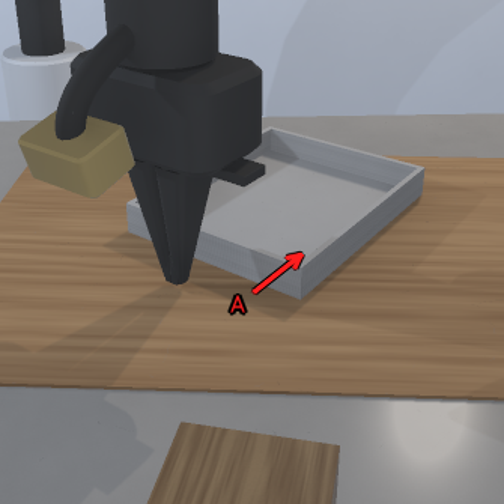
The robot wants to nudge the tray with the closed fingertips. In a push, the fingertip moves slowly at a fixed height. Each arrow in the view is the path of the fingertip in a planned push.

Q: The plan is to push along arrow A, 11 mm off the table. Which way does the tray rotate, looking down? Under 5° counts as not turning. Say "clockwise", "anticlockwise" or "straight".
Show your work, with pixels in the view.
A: The push goes from [254, 291] to [300, 255].
In the view, it goes mostly right.
The center of mass is at [282, 204]. Projected to the push's height, it's at [282, 198].
The push's line passes below the center of mass.
Pushing right, below the center of mass, turns it counterclockwise.
Answer: anticlockwise
